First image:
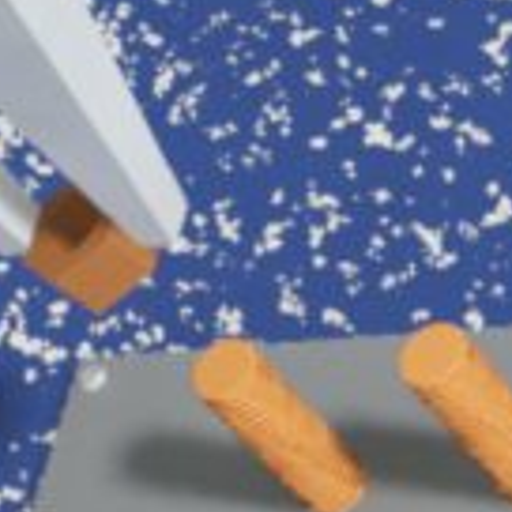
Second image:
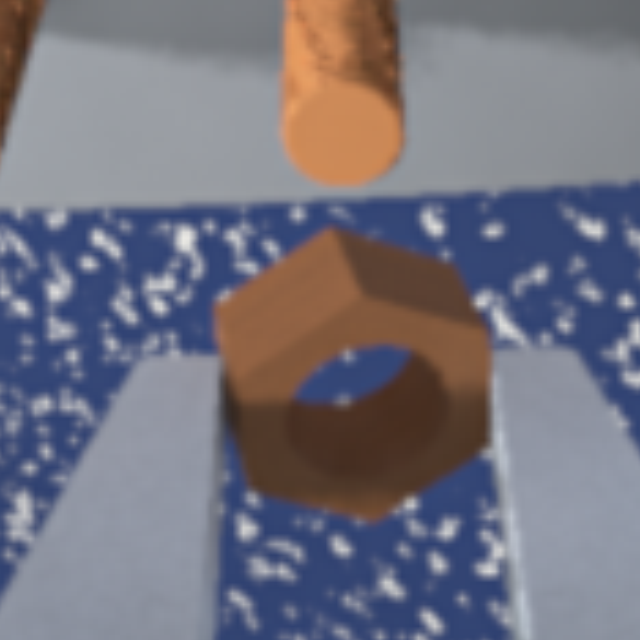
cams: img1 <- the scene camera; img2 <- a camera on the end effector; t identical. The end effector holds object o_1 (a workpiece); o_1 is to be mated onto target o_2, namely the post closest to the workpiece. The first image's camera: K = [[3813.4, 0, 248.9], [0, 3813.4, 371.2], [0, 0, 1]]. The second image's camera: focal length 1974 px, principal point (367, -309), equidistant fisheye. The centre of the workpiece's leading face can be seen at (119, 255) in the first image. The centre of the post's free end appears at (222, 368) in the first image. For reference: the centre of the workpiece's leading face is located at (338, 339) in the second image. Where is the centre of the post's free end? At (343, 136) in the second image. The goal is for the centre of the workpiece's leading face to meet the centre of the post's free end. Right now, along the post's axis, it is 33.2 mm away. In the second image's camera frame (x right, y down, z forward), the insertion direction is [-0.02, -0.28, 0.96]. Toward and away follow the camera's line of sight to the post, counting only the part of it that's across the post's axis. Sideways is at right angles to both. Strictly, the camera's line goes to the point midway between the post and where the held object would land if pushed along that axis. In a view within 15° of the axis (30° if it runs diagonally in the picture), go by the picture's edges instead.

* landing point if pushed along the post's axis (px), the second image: (336, 136)
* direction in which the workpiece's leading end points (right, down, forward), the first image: [0.66, 0.51, 0.55]
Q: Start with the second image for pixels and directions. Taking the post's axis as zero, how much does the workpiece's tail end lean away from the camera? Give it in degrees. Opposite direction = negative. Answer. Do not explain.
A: 0
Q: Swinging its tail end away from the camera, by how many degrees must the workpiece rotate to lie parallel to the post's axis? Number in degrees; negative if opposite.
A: 0
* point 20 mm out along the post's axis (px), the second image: (345, 250)
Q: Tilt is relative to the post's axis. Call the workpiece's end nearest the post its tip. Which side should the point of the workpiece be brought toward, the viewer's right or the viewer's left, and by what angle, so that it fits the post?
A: The viewer's right, 13°
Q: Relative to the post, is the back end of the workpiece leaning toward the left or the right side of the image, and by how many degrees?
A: Toward the right side, 13 degrees
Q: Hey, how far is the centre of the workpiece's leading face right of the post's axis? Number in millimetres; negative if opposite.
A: -0.7
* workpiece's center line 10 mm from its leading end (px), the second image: (368, 412)
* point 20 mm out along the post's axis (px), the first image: (159, 301)
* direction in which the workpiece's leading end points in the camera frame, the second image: [-0.24, -0.28, 0.93]
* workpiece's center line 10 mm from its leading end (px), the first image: (75, 221)
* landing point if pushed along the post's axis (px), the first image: (226, 368)
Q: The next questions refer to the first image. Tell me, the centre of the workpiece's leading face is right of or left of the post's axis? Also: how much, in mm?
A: right, 0.4 mm
